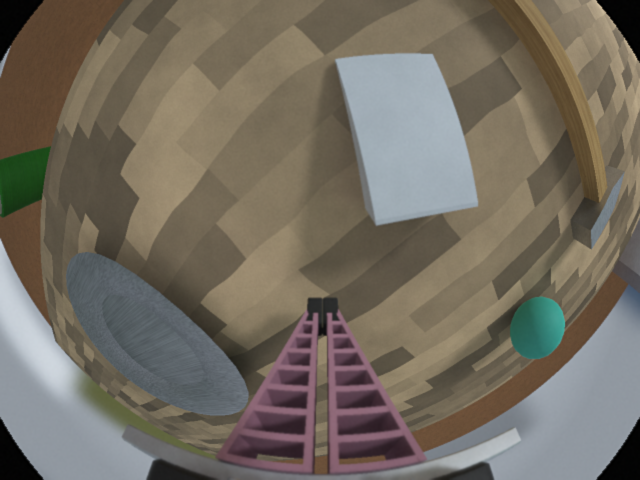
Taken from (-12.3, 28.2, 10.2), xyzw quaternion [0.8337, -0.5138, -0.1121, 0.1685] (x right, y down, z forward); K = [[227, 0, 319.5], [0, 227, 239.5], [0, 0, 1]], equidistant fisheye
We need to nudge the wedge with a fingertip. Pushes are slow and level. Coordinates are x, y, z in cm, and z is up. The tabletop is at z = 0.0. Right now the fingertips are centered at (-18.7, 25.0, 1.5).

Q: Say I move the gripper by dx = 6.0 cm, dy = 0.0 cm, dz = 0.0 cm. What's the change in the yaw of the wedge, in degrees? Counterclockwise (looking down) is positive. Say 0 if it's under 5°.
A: 0

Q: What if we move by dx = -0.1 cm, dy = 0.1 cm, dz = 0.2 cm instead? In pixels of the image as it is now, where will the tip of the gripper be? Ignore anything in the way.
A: (320, 307)

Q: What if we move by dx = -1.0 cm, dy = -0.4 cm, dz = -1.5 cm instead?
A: (320, 302)
